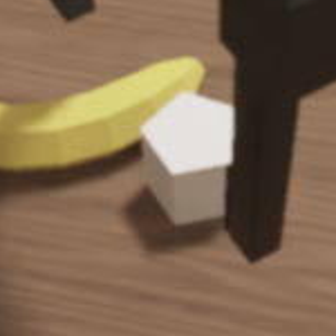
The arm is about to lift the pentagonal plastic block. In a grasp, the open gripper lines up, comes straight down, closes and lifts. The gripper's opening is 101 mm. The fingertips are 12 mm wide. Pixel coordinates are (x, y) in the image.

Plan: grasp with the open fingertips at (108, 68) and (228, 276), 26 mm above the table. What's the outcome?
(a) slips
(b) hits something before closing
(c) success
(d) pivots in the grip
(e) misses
c
